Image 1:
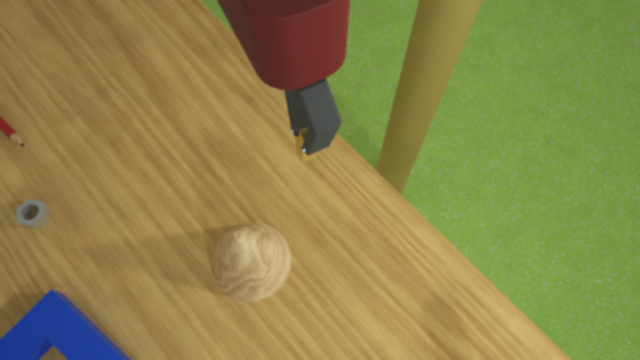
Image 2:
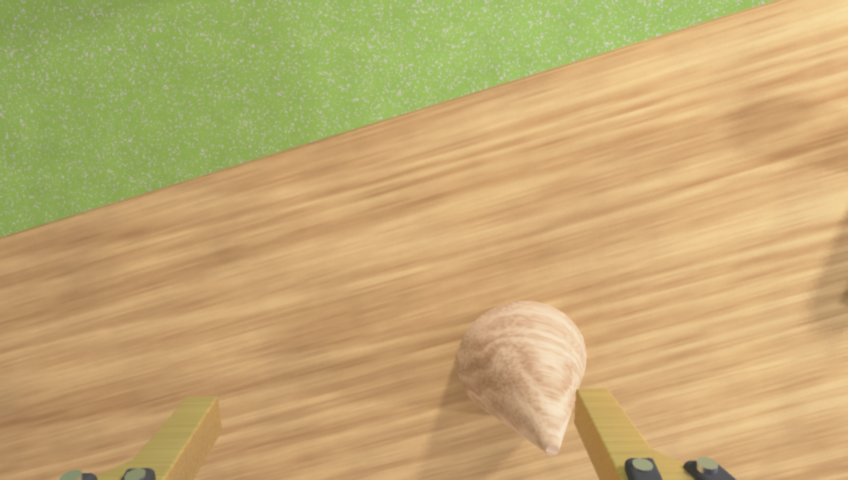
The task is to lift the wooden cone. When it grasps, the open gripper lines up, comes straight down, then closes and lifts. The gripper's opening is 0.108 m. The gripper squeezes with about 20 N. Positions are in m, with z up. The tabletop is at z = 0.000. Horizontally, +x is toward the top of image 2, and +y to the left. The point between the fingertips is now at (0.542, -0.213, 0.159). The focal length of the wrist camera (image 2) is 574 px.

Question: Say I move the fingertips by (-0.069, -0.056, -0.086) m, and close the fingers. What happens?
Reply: It's held firmly, and lifts cleanly.

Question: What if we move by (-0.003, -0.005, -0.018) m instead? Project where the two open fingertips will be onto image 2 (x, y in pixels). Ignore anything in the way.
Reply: (253, 390) and (574, 383)

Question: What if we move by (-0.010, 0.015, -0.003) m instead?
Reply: (180, 437) and (523, 429)

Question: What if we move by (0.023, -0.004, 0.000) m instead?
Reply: (224, 346) and (592, 338)
